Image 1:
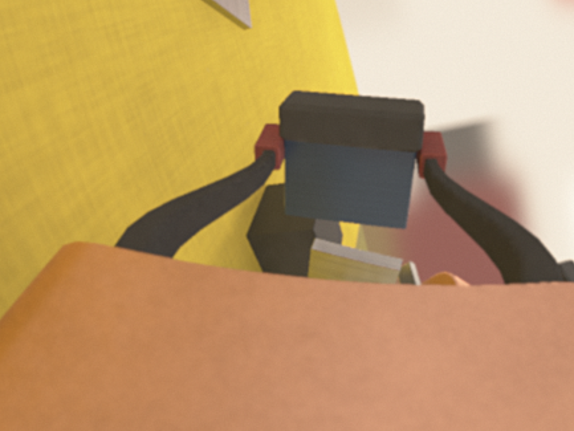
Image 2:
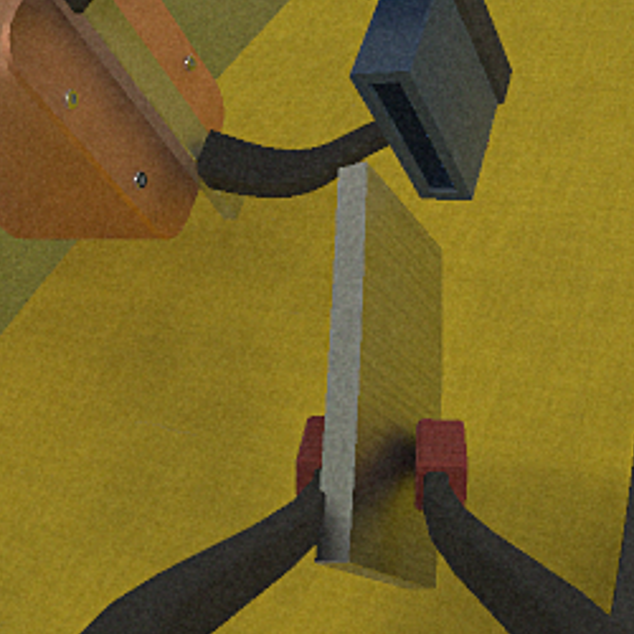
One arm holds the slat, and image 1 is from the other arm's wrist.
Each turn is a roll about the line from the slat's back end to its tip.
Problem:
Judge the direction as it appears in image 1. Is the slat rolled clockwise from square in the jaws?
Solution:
Yes
